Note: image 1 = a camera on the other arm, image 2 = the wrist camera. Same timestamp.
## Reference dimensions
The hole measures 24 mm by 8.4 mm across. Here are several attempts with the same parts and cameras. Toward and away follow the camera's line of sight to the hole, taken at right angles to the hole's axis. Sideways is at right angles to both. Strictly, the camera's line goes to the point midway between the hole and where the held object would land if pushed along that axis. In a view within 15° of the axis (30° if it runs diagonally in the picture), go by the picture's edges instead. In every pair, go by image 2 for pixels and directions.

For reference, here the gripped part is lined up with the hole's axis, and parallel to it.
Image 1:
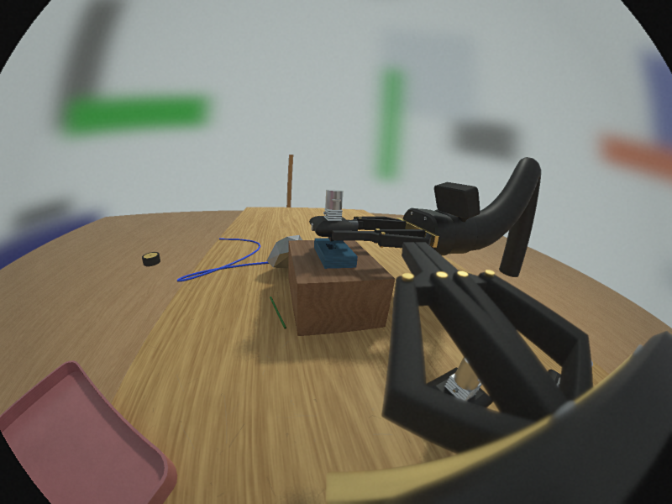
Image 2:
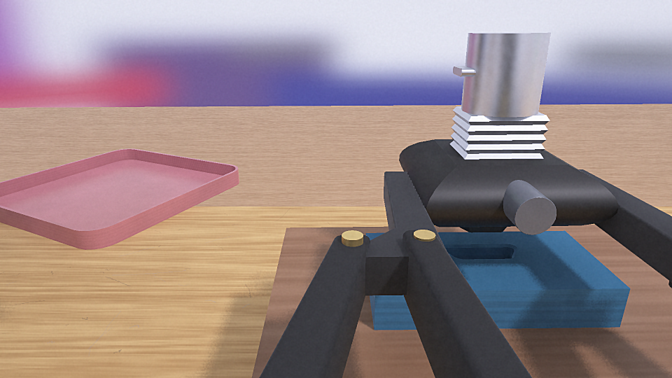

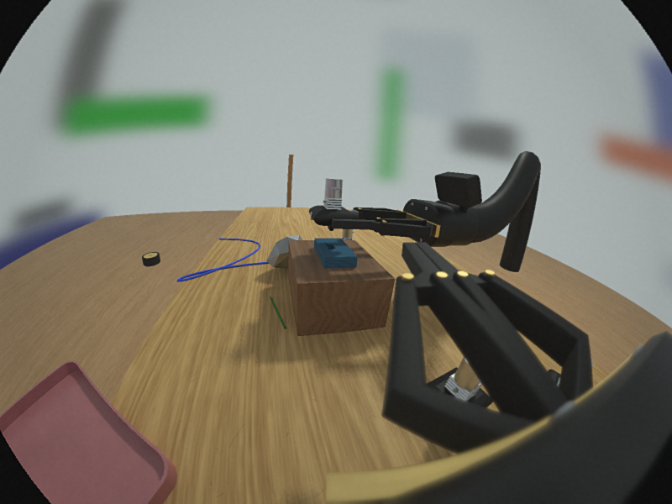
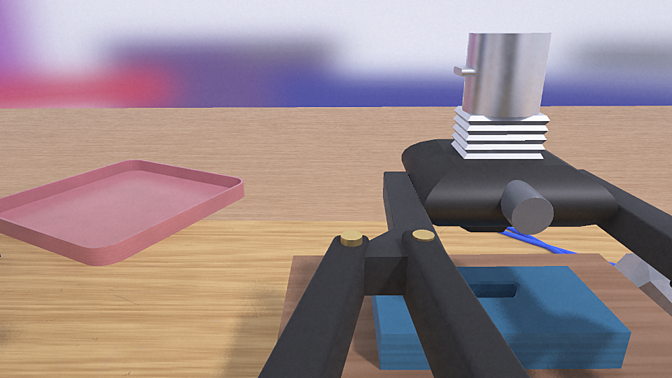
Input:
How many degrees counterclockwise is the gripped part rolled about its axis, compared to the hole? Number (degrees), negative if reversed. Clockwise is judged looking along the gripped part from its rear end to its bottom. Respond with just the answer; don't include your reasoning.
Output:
-1
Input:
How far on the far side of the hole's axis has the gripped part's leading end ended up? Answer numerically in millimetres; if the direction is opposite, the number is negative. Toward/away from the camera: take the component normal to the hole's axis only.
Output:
1.1
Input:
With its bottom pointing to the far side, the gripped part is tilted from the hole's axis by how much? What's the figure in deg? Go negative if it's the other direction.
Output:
0

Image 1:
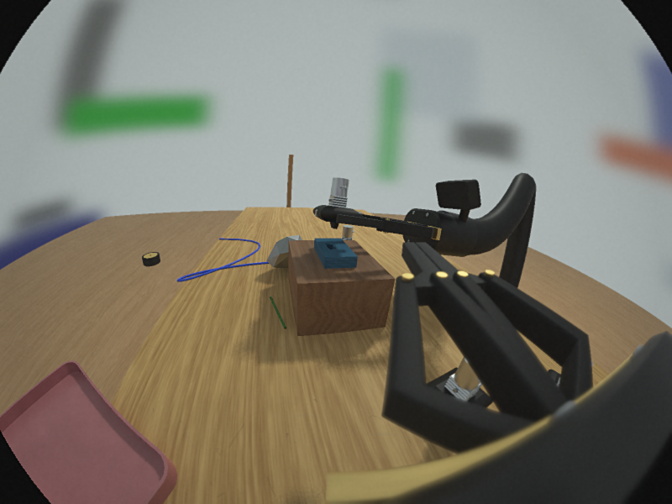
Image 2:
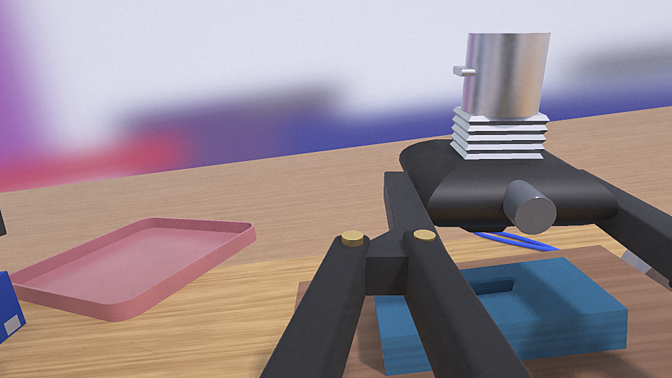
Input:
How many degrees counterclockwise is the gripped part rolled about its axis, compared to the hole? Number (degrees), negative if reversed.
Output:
0
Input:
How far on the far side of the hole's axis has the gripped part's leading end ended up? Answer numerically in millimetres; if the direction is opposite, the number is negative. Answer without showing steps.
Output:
-2.5
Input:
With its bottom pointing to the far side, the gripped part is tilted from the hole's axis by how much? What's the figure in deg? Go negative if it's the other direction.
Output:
3

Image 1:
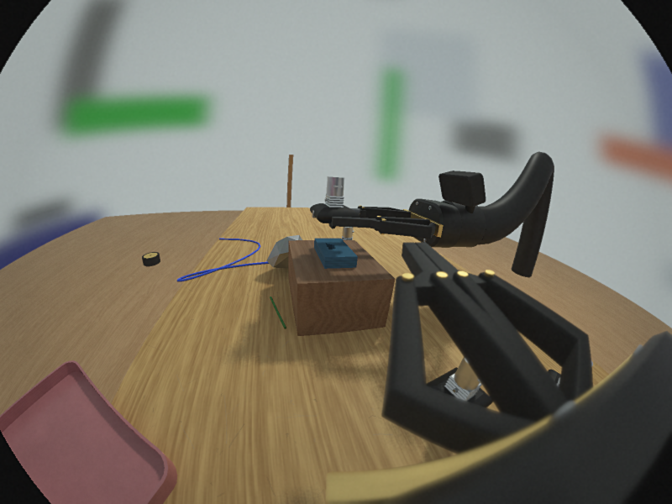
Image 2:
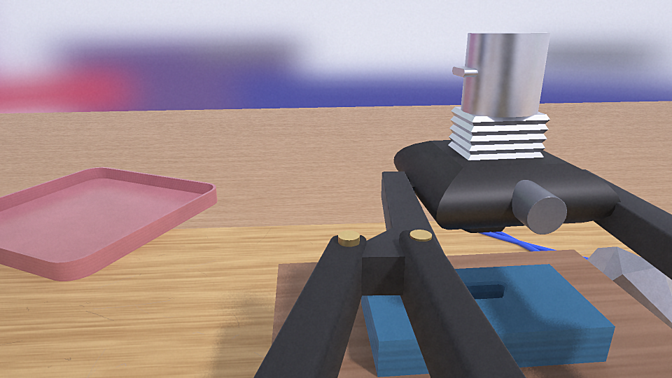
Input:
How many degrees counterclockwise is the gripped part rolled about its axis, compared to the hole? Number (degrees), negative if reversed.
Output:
1
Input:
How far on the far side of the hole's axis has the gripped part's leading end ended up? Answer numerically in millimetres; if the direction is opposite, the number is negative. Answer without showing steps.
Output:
-0.2
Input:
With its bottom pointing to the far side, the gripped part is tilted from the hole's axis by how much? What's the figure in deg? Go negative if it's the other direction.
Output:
0

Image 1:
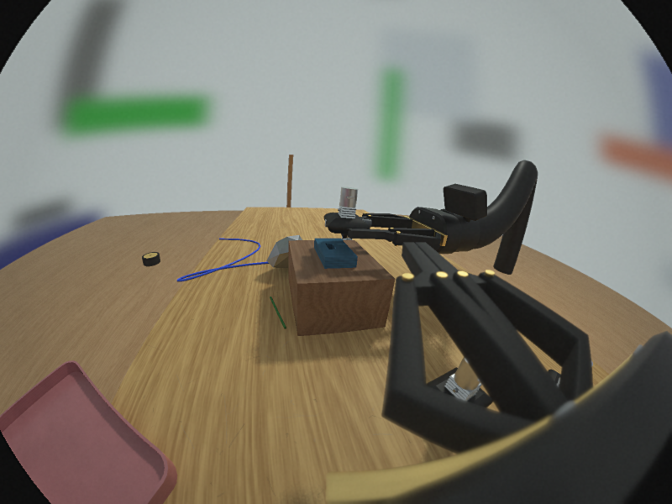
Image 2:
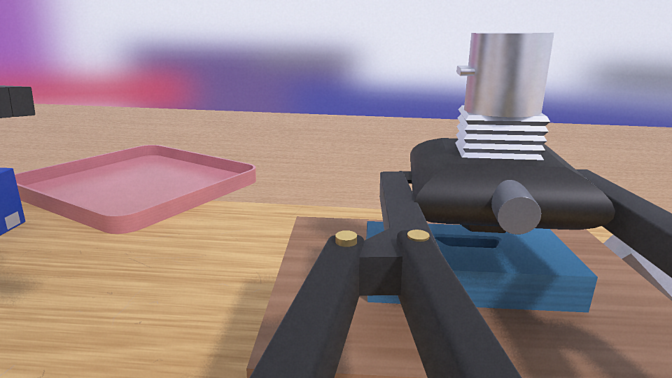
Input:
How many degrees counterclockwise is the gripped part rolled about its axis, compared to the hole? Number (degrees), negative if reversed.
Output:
-5
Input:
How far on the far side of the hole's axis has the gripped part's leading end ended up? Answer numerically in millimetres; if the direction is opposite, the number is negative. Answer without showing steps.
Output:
-15.1
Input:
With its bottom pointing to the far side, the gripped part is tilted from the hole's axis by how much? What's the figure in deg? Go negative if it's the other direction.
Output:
2
